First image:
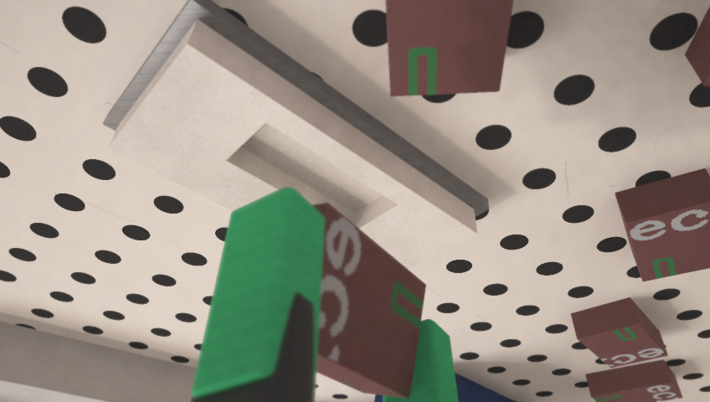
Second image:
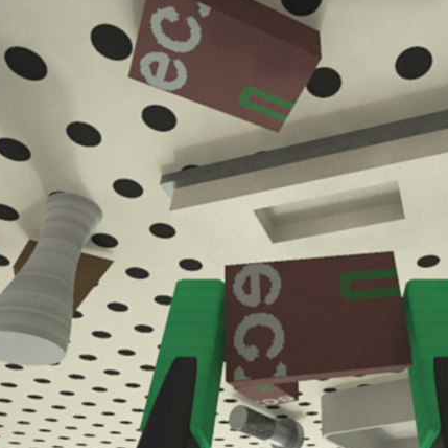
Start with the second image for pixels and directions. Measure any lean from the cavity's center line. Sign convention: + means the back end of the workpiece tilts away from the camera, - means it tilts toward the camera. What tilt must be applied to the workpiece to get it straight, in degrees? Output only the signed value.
-14
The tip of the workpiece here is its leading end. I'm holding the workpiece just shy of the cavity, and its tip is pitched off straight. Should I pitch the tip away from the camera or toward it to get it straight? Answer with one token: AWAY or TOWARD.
AWAY
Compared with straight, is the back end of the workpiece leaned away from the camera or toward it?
Away from the camera
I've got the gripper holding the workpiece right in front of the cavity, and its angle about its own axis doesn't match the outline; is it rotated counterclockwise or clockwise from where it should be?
It's rotated 15° clockwise from where it should be.
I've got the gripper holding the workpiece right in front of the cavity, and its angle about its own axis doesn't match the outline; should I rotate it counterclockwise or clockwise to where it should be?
Rotate it 15° counterclockwise.
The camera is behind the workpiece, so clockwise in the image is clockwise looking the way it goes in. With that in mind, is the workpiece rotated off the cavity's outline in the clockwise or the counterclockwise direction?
It's rotated off in the clockwise direction.
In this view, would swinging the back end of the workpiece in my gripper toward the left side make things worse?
No
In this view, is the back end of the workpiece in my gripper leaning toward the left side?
No
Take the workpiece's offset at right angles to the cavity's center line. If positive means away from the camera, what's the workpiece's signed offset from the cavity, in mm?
-20 mm
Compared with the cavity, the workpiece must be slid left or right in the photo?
Right
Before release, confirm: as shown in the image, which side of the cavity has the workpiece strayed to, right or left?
Left
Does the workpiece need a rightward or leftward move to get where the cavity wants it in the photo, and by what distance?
Rightward, 6 mm
